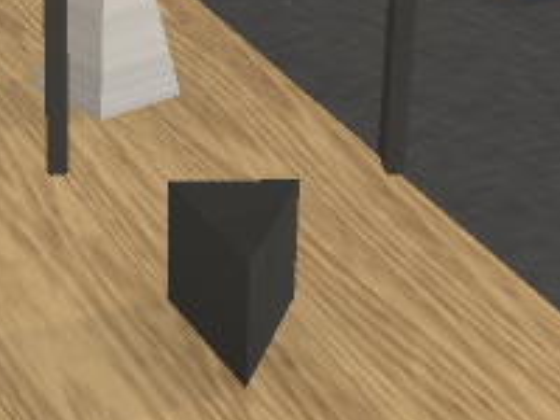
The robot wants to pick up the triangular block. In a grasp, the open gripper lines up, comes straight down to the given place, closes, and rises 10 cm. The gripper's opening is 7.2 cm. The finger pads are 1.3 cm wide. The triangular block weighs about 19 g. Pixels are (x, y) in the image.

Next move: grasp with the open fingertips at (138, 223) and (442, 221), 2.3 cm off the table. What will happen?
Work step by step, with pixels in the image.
Way in: clear.
The fingers overlap it by 0.8 cm from their tips.
Width at the pads: 2.9 cm
Once gripped, the pads press on it head-on.
Weight: about 19 g
Center of mass: (237, 267), 1.1 cm horizontally from the middle of where it's gripped
The pads can hold that.
Answer: It's held firmly, and lifts cleanly.
